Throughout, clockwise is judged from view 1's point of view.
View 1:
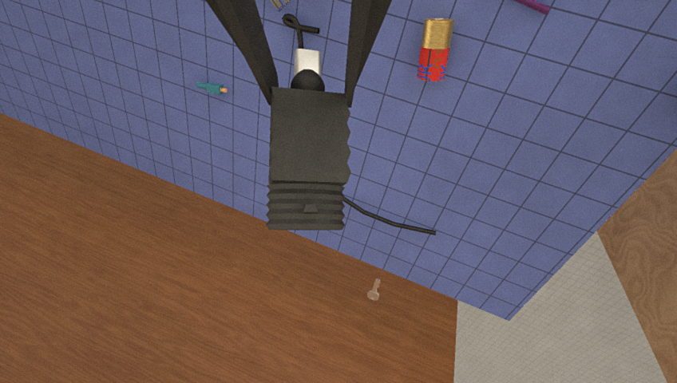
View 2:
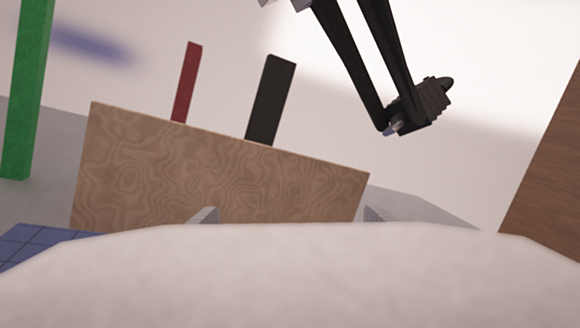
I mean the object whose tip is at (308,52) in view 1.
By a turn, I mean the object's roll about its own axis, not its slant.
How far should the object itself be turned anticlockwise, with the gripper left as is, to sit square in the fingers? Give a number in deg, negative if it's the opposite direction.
11
